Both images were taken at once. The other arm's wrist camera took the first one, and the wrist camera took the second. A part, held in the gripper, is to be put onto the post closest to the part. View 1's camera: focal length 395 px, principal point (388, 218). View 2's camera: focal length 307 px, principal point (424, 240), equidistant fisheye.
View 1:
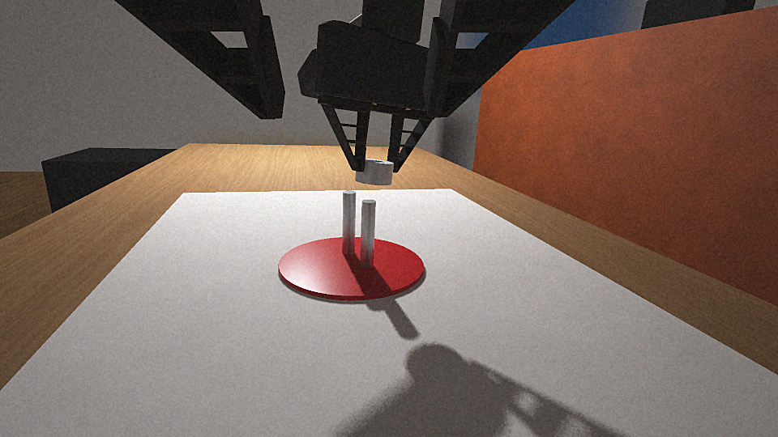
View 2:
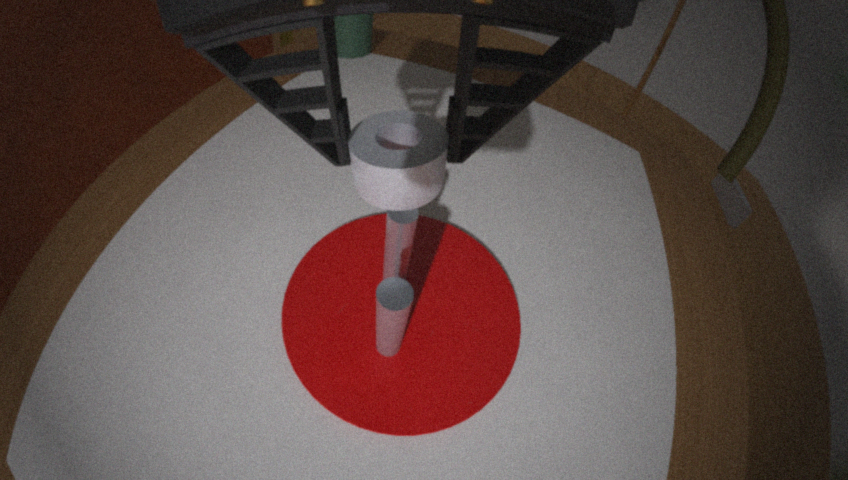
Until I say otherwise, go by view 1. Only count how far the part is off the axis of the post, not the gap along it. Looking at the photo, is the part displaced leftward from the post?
No
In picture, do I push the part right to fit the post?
No
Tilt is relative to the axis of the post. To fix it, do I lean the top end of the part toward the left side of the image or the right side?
Left side
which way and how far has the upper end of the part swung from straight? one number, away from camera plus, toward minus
+4°
